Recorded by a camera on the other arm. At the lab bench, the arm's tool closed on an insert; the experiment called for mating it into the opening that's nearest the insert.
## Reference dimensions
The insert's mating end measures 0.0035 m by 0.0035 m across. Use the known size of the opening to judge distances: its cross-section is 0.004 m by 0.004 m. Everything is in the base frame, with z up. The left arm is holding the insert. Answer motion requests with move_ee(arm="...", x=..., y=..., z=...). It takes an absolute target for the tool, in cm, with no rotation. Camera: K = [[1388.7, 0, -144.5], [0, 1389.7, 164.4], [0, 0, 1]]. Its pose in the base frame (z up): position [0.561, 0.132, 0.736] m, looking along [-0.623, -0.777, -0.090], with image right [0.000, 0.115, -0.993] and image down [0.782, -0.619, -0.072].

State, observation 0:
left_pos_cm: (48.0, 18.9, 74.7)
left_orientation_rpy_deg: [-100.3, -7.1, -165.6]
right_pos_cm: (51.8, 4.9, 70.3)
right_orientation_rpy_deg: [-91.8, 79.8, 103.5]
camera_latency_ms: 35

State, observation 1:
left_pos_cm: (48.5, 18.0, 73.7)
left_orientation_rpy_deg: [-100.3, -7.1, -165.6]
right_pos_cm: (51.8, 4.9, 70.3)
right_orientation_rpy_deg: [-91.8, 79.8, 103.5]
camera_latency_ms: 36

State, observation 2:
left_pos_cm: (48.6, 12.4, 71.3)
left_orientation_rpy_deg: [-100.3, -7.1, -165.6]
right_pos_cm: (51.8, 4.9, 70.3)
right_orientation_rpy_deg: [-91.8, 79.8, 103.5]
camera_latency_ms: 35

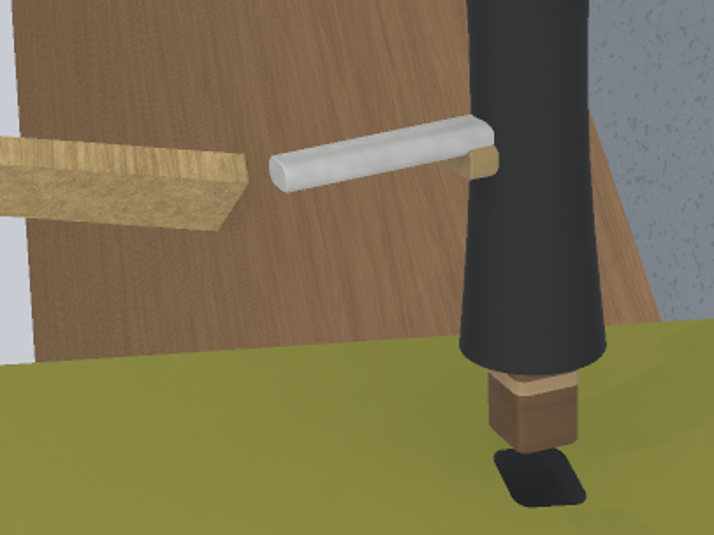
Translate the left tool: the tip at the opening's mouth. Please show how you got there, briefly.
Now at (48.6, 12.4, 71.3)
Move by (0.2, -0.2, -0.1)
x: 48.6 + 0.2 = 48.8
y: 12.4 - 0.2 = 12.2
z: 71.3 - 0.1 = 71.2
Answer: move_ee(arm="left", x=48.8, y=12.2, z=71.2)
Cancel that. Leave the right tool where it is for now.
move_ee(arm="right", x=51.8, y=4.9, z=70.3)
